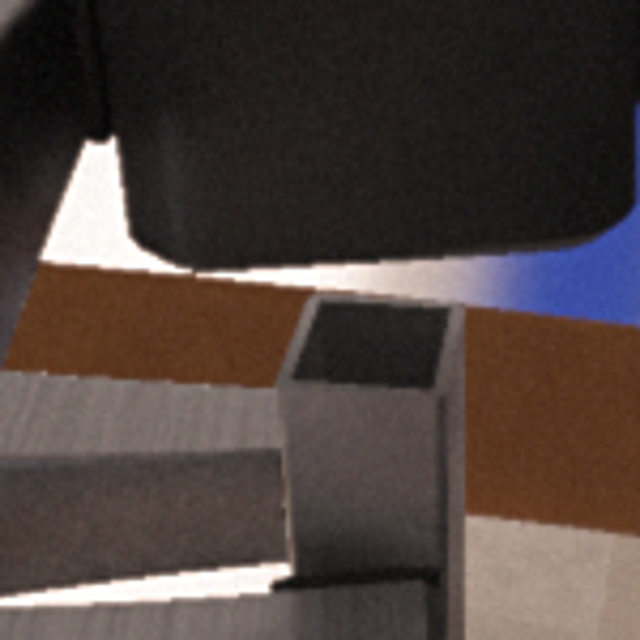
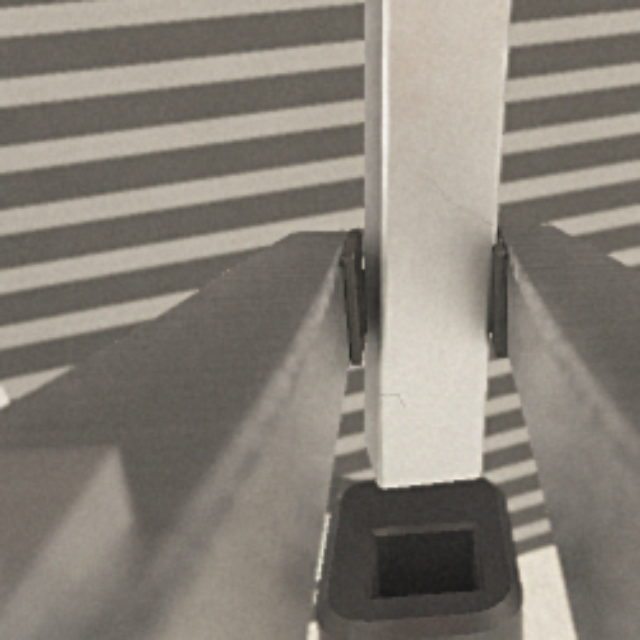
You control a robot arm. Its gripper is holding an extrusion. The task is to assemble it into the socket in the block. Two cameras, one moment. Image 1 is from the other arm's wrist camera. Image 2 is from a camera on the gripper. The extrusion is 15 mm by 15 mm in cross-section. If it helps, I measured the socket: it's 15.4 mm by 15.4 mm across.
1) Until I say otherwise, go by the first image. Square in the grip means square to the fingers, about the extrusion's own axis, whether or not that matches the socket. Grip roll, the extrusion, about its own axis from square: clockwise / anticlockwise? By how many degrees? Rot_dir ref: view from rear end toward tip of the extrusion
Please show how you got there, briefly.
Across its tip, its midline runs from (292, 337) to (455, 348)
Square in the fingers, that would run from (290, 346) to (456, 338)
So it's rolled about 11° anticlockwise
=> 11° anticlockwise
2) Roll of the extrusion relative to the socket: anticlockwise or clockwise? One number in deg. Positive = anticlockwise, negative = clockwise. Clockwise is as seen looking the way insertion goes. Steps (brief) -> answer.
Across its tip, its midline runs from (292, 337) to (455, 348)
Matched to the socket, that would run from (290, 346) to (456, 338)
So it's rolled about 11° anticlockwise
=> 11
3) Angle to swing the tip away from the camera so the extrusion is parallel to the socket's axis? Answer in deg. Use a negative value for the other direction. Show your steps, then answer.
Tip at (373, 342)
20 mm back along its center line: (379, 513)
If it were straight, that would be at (385, 523)
The difference has a component of 9.6 px further from the camera
At about 6.7 px/mm, that's 9.6 / 6.7 = 1.4 mm
Its rear end leans asin(1.4 / 20) = 4° that way, so its tip points nearer to the camera
=> 4
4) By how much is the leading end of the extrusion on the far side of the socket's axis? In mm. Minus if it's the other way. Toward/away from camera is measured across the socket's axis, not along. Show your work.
The first image: tip at (373, 342), socket at (320, 191)
The second image: tip at (420, 455), socket at (424, 557)
Let g be the gap along the axis, d the offset away from the first image's camera, and s the offset to the right in the first image
s ≈ 3.8 mm
In the first image it looks 14.1 mm out along the axis: 0.91 g - 0.42 d + 0.01 s = 14.1
In the second image it looks 0.2 mm across the axis (right is positive): 1.0 d + 0.05 s = 0.2
Solving: g = 15.5 mm, d = 0.0 mm
=> 0.0
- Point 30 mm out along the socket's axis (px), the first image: (341, 479)
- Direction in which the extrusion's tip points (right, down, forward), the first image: [0.01, -0.91, -0.42]
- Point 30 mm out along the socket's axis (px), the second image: (415, 378)
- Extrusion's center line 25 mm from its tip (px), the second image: (425, 299)
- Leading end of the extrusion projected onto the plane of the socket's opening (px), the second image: (425, 542)
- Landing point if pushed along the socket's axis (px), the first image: (364, 187)
